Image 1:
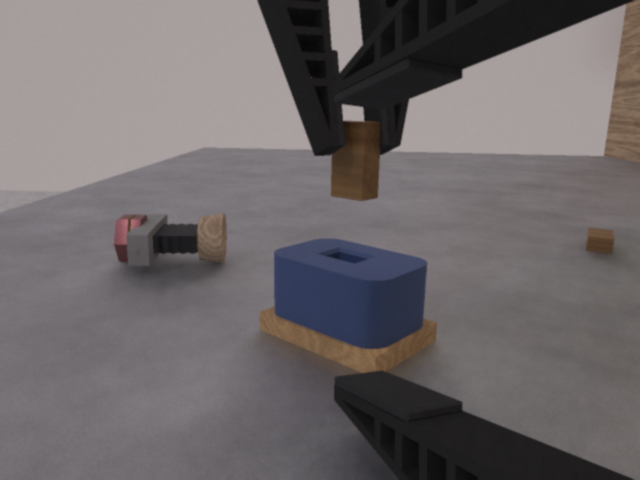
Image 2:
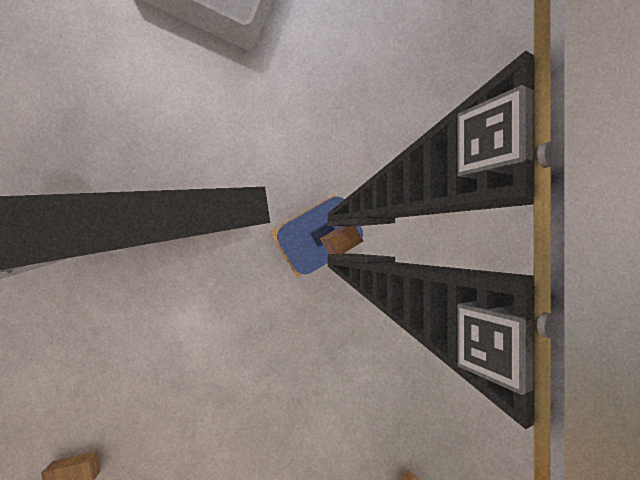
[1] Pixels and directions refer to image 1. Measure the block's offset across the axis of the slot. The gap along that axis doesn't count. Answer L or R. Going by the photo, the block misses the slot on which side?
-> R
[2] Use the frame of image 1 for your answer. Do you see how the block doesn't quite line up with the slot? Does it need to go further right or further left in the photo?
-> It needs to go further left.
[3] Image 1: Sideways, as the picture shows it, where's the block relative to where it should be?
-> Too far right
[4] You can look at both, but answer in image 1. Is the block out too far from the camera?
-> Yes
